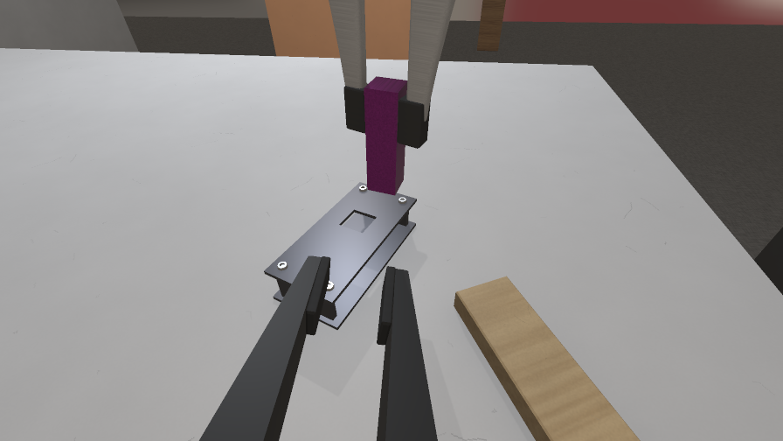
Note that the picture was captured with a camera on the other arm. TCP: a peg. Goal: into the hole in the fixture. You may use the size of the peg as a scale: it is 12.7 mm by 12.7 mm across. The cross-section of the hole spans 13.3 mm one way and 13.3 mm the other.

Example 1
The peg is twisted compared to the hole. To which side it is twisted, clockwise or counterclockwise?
Counterclockwise
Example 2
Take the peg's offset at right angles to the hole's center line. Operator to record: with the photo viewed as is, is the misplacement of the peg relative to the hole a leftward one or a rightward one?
Rightward
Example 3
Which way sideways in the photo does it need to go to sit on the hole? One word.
left
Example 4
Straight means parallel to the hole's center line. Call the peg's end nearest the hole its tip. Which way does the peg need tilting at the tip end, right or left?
Right
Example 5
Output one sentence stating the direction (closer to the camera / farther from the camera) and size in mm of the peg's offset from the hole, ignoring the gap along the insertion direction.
The peg is 2.4 mm closer to the camera.
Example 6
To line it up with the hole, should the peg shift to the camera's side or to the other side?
the other side
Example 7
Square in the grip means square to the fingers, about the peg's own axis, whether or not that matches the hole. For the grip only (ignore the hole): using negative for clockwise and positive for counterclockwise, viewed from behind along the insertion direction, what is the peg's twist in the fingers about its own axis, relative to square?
11°
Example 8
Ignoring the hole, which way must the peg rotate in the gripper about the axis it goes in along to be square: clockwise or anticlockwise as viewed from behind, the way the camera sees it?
clockwise
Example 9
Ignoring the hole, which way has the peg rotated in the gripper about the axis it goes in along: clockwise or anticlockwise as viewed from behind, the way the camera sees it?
anticlockwise
